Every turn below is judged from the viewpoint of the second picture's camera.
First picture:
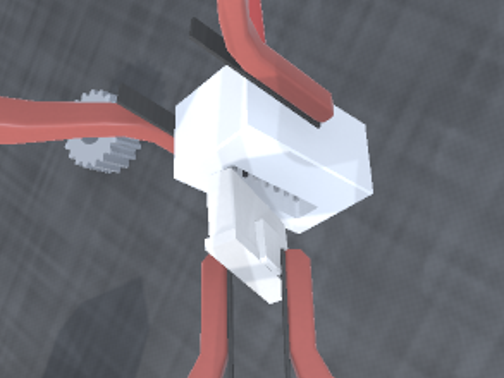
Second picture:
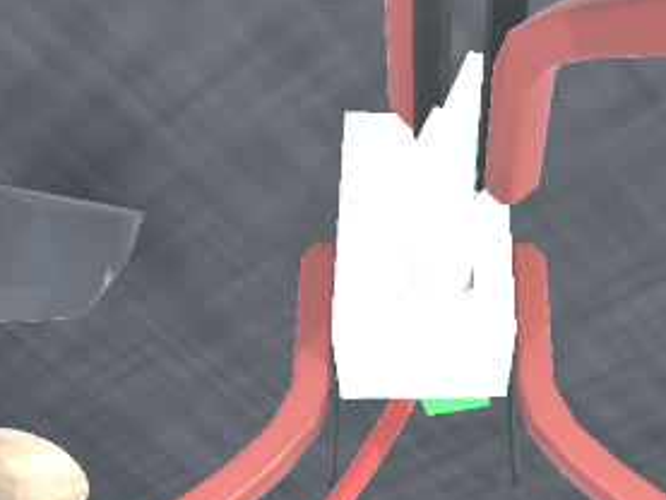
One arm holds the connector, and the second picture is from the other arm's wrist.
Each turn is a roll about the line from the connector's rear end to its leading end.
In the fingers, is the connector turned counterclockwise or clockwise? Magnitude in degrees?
27 degrees counterclockwise
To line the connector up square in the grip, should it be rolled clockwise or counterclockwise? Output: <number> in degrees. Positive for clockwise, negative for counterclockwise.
+27
